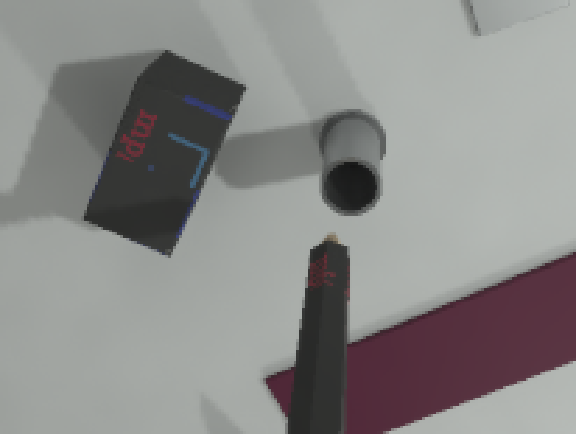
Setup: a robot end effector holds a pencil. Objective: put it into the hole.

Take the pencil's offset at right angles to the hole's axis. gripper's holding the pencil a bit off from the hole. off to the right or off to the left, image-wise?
to the left

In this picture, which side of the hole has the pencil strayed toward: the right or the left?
It has strayed toward the left.

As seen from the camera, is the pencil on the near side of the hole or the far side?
far

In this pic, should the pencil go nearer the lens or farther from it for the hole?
Nearer

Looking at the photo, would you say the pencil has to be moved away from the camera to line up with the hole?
No
